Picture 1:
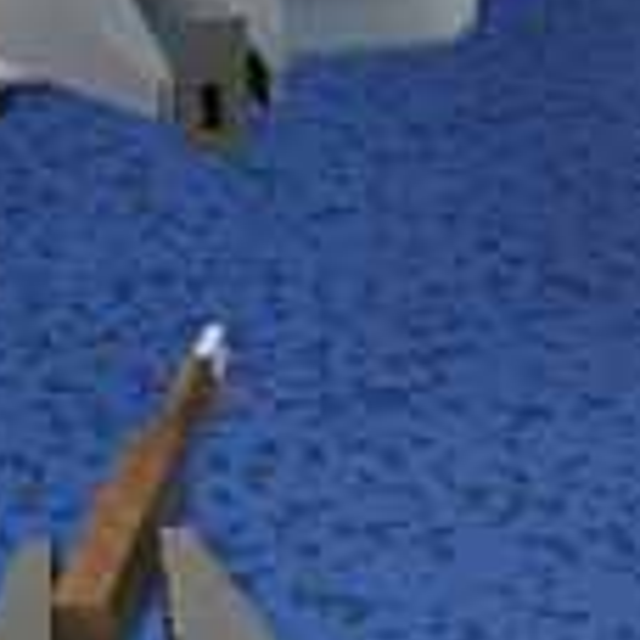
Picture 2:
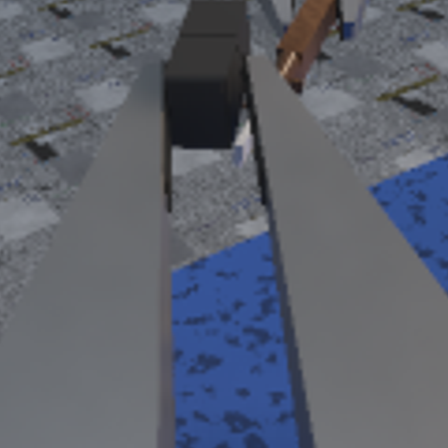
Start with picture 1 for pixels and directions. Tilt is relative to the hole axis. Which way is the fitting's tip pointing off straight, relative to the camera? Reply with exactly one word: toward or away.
toward

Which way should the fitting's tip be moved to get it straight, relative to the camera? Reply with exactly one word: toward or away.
away

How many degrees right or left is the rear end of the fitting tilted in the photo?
10° left.

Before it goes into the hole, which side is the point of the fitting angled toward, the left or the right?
It's angled toward the right.

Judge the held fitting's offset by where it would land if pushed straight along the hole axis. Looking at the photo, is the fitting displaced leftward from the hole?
No

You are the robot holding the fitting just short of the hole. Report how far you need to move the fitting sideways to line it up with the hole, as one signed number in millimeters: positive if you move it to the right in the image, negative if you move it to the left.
-1.6 mm

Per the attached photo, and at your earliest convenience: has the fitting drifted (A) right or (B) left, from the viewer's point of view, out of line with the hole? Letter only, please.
A

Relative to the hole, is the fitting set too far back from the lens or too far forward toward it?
Too far back from the lens, 27.8 mm.

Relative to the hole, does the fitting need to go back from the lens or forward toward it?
Forward toward the lens, 27.8 mm.

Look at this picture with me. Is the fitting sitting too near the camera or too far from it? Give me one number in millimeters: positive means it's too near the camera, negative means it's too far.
-27.8 mm
